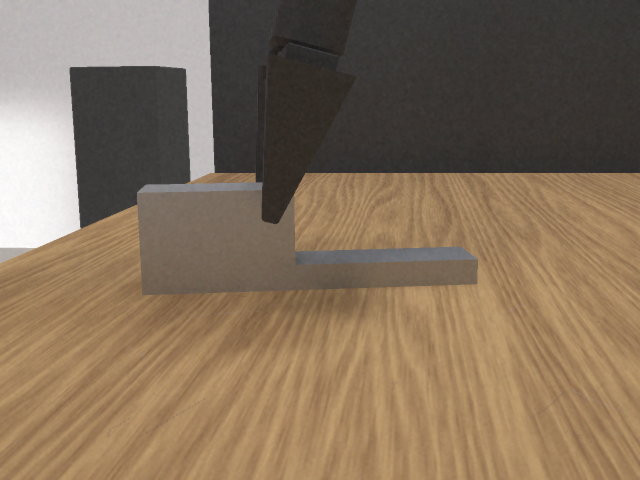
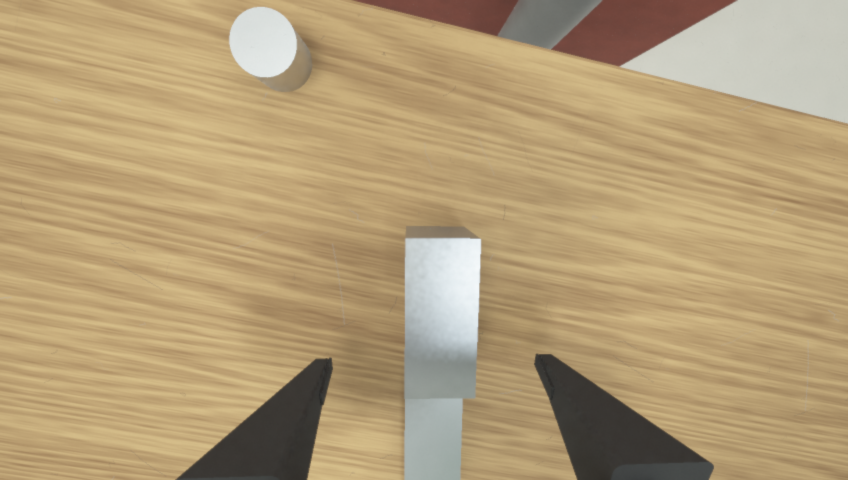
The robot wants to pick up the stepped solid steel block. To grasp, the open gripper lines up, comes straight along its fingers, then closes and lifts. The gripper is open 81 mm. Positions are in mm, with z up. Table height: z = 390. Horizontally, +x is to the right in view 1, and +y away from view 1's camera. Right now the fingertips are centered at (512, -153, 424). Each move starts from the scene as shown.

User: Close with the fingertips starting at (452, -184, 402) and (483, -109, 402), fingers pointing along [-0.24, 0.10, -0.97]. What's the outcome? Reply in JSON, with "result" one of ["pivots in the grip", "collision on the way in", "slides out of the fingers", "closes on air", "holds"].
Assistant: {"result": "pivots in the grip"}

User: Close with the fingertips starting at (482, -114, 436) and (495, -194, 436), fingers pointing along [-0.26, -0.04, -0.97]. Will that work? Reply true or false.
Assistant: false

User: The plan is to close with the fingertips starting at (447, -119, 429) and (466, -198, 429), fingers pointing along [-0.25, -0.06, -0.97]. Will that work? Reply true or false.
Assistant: false
